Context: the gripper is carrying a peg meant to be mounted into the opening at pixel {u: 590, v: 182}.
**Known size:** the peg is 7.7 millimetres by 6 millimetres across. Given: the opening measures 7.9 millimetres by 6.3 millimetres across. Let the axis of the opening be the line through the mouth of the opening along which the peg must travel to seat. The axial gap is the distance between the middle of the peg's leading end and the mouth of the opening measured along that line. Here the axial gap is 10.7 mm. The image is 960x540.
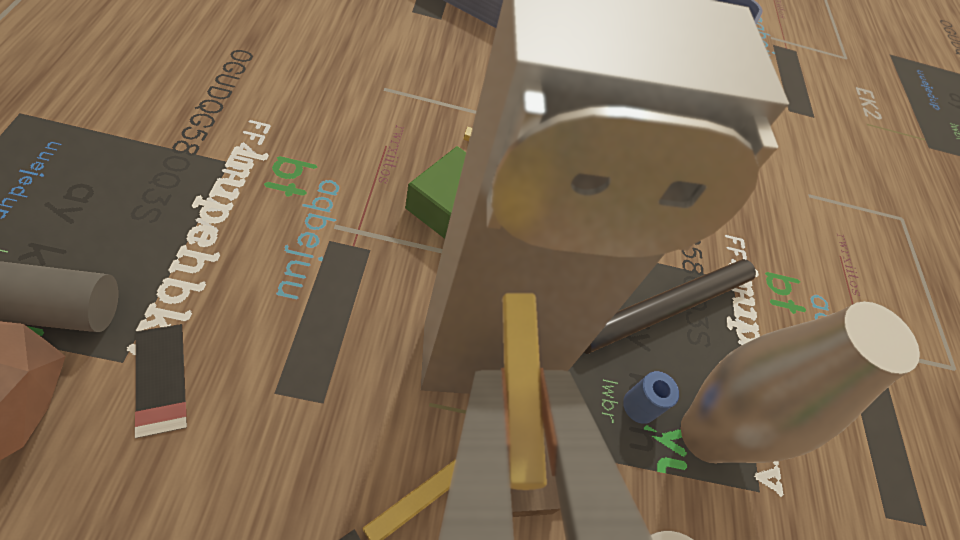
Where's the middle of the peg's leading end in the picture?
(519, 297)
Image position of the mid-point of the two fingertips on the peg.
(521, 381)
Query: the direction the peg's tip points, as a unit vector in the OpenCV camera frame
[0.00, -0.84, 0.54]
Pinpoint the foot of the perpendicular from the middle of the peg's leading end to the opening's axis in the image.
(596, 224)
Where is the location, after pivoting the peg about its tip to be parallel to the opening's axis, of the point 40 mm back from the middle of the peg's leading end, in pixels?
(526, 474)
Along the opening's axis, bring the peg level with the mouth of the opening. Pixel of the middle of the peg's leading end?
(517, 259)
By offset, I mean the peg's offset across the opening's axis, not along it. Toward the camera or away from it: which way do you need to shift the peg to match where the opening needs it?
Toward
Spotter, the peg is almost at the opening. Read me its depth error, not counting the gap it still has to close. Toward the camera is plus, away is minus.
-26 mm
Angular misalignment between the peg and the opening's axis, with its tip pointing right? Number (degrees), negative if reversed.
0
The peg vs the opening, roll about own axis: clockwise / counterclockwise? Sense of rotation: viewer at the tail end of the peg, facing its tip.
counterclockwise
